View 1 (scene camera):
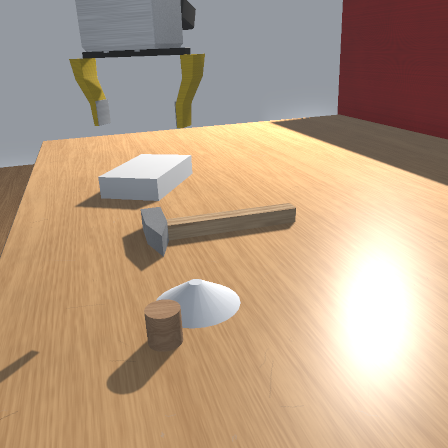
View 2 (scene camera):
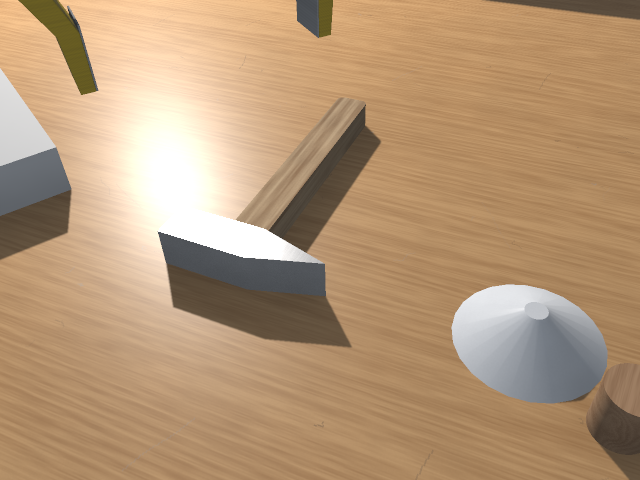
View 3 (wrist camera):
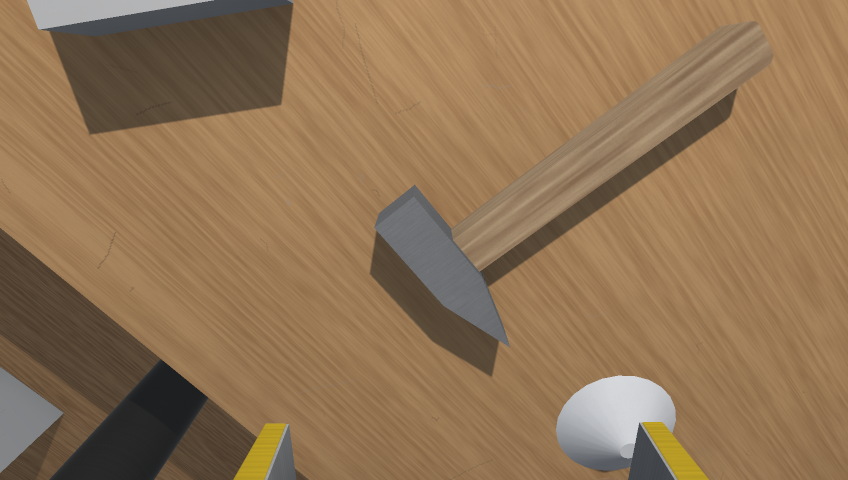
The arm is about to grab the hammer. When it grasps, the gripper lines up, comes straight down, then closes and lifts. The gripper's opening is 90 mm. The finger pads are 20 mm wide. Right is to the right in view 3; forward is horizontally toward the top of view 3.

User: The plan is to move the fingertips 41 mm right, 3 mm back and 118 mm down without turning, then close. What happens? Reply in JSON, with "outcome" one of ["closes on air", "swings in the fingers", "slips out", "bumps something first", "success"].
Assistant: {"outcome": "bumps something first"}
